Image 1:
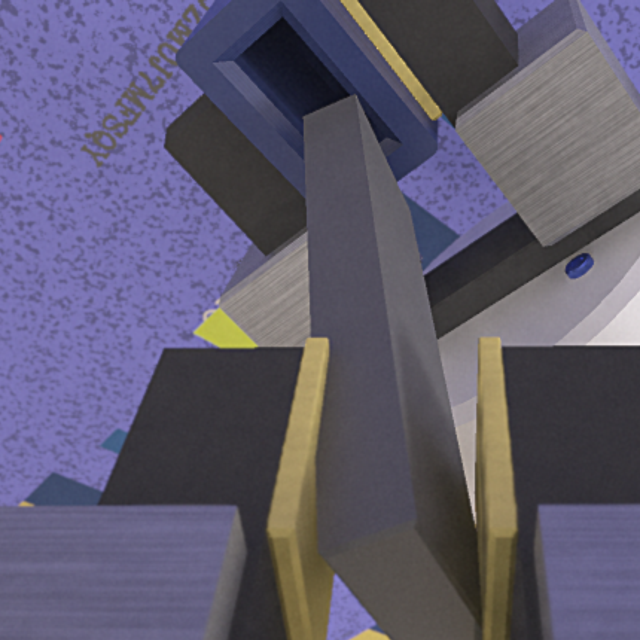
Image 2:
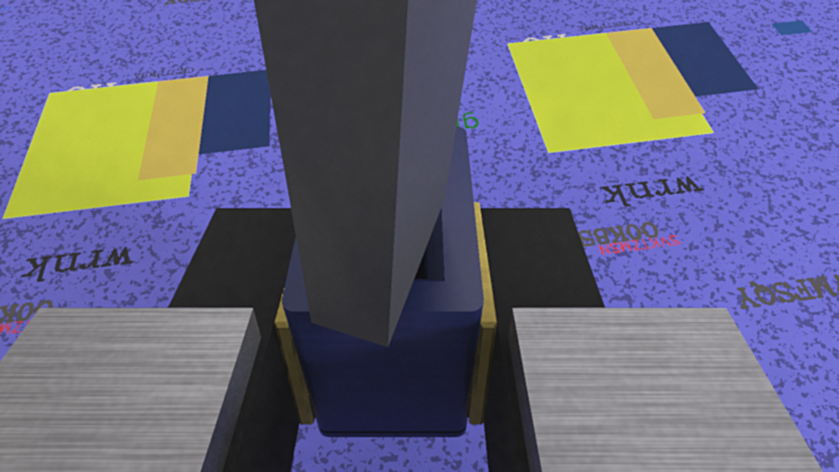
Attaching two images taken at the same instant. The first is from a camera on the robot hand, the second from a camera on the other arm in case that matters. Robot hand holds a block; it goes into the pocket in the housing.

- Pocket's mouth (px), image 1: (310, 104)
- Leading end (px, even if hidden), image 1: (358, 164)
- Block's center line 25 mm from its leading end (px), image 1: (370, 254)
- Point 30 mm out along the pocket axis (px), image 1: (281, 197)
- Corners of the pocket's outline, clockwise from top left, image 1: (230, 64), (280, 20), (386, 142), (337, 180)
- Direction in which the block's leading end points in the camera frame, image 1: [-0.12, -0.66, 0.74]
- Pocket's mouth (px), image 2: (388, 202)
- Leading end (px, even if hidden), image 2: (384, 257)
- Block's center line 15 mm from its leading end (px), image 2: (387, 164)
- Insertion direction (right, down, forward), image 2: [0.00, 0.70, 0.71]
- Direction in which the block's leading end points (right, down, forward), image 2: [-0.07, 0.60, 0.79]
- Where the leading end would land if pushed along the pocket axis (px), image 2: (384, 266)
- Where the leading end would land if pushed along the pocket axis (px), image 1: (359, 160)

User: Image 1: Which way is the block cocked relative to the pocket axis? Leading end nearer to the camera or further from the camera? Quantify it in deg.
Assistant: 1° nearer

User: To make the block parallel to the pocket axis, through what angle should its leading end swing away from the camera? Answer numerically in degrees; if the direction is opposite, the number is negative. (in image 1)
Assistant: 1

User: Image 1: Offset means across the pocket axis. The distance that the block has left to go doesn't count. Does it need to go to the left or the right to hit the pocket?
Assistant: left

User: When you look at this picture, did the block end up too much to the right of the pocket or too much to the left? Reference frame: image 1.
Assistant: right

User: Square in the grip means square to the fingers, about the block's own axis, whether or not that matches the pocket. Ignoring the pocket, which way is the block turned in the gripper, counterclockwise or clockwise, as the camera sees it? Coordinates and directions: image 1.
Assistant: It's turned counterclockwise in the gripper.

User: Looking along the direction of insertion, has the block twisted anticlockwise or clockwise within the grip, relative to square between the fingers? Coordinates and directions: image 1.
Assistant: anticlockwise

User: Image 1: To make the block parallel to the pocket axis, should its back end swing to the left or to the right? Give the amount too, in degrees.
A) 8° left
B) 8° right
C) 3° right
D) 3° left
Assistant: A

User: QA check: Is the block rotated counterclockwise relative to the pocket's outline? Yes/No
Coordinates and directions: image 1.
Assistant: No

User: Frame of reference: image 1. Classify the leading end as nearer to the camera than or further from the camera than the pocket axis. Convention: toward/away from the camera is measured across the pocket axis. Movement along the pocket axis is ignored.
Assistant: Further

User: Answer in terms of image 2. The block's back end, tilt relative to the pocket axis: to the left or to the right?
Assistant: Right
